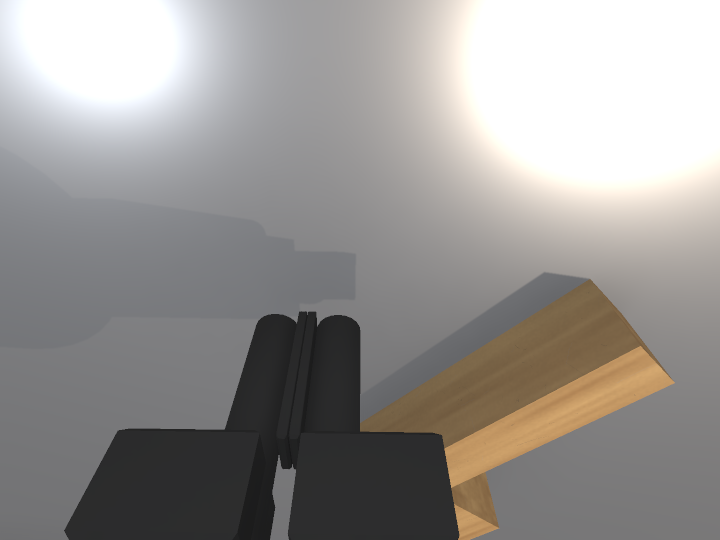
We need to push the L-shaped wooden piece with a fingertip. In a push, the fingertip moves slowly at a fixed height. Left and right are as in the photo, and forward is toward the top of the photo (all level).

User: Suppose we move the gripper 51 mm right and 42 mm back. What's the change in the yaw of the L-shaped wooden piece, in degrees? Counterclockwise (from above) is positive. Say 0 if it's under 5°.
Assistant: -38

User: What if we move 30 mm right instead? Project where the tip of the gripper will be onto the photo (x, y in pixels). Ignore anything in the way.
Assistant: (451, 327)
